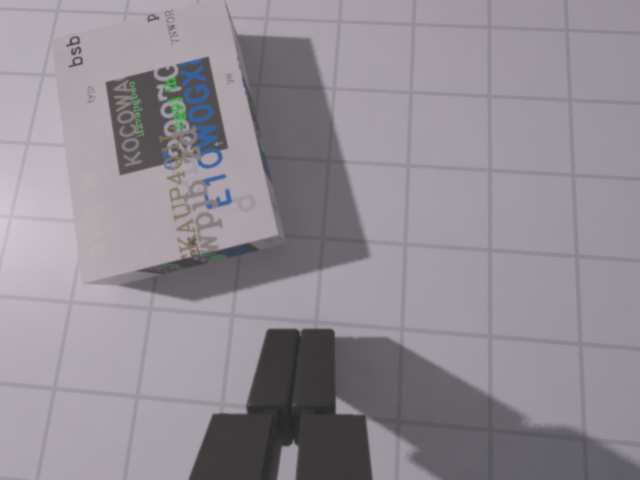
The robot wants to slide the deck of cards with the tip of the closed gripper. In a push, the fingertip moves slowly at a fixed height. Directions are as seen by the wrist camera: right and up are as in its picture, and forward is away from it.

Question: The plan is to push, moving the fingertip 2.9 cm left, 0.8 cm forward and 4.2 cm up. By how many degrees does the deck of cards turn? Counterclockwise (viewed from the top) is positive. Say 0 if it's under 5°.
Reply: 0

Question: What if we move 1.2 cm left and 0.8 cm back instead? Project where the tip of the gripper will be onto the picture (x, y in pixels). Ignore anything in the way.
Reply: (257, 355)

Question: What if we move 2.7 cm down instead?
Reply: (301, 433)
